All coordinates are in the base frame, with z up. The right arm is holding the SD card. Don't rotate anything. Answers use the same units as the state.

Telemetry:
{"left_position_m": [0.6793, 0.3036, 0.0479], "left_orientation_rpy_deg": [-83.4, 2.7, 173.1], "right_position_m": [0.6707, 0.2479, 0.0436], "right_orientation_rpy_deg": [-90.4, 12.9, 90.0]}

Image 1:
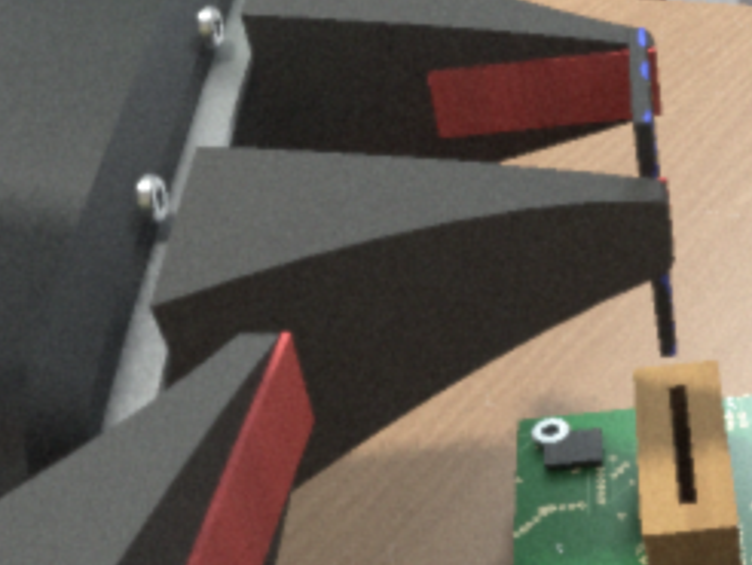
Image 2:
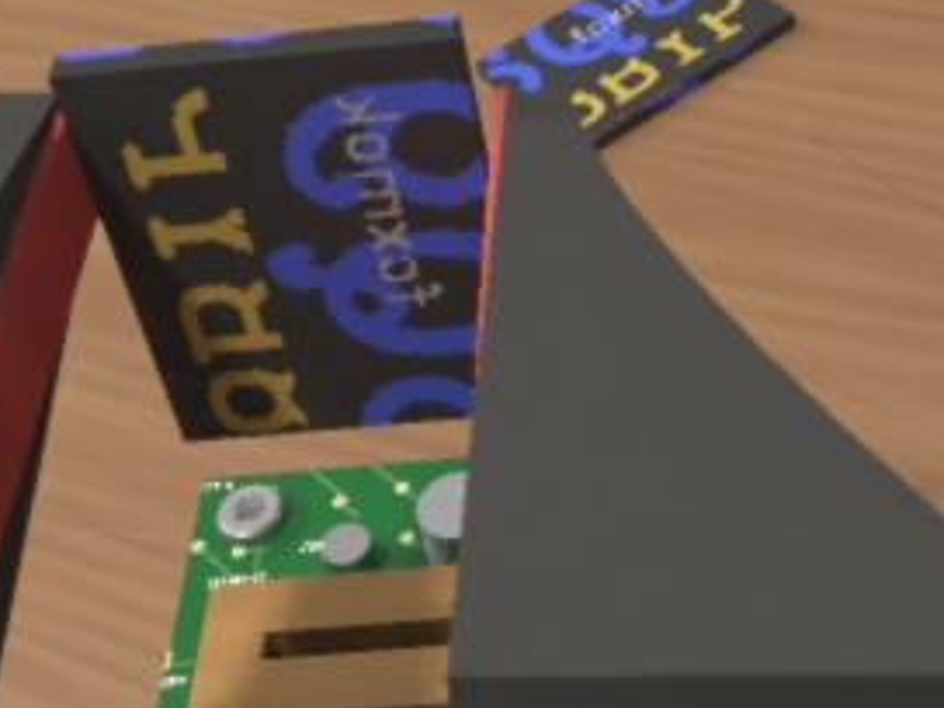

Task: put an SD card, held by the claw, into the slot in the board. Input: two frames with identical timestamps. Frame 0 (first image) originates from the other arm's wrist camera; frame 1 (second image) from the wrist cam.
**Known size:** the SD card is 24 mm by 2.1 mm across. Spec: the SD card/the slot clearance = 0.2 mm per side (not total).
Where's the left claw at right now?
[0.6793, 0.3036, 0.0479]
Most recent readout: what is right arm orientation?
[-90.4, 12.9, 90.0]
